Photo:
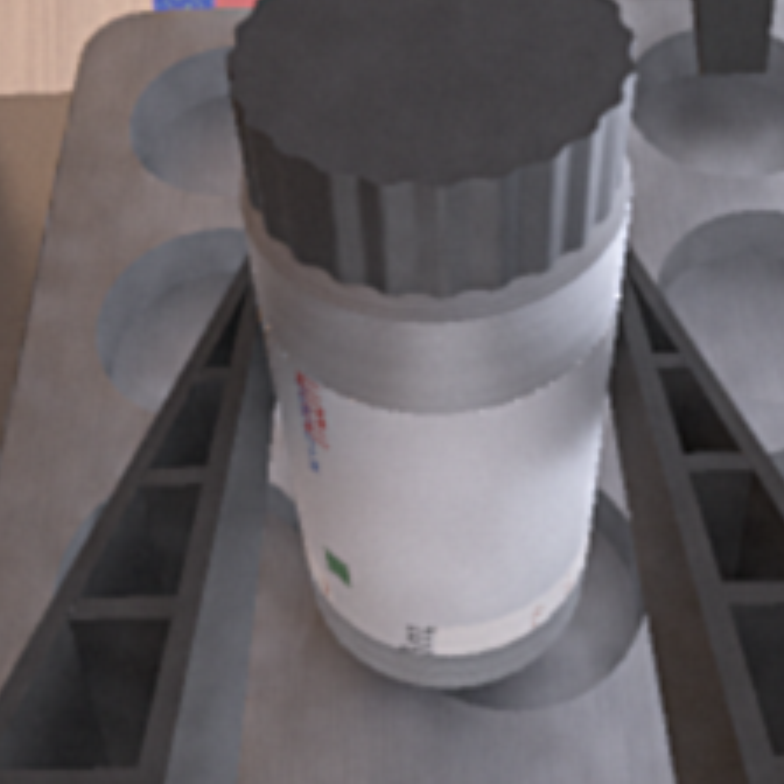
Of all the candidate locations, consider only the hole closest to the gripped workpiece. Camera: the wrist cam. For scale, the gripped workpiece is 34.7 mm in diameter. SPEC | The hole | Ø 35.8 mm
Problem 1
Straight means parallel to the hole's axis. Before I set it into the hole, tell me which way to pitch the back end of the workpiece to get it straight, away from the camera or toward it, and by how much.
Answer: Toward the camera by 6°
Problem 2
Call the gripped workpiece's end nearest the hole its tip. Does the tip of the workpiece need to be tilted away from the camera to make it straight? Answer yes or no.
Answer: yes
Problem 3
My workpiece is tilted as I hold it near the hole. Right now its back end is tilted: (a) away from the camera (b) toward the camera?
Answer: a
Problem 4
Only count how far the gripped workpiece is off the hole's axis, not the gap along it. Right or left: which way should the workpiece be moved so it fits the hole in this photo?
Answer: right
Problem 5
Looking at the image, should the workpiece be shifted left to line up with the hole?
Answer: No
